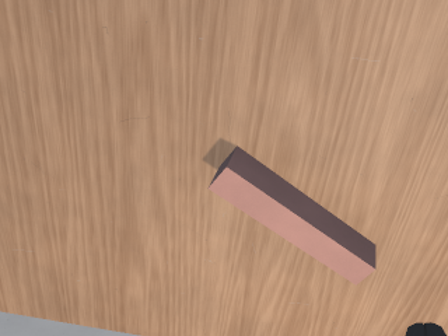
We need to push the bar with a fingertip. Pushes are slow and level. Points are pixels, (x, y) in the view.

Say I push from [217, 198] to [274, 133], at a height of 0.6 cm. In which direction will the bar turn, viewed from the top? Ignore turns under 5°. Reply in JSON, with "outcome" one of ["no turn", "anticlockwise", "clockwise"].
{"outcome": "clockwise"}
